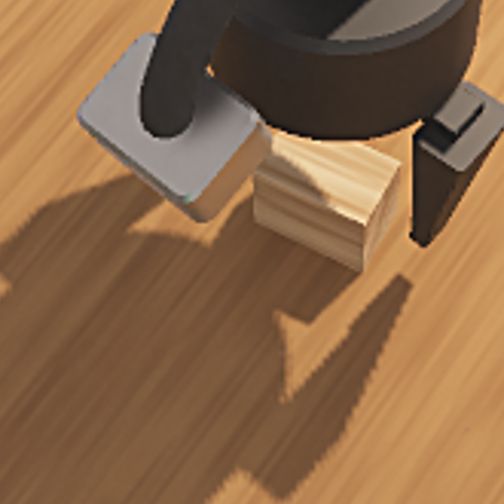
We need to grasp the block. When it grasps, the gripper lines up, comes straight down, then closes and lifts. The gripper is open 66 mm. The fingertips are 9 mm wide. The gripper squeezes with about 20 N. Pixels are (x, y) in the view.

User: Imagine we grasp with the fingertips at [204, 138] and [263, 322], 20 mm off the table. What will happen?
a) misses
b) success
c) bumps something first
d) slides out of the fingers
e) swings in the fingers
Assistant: a
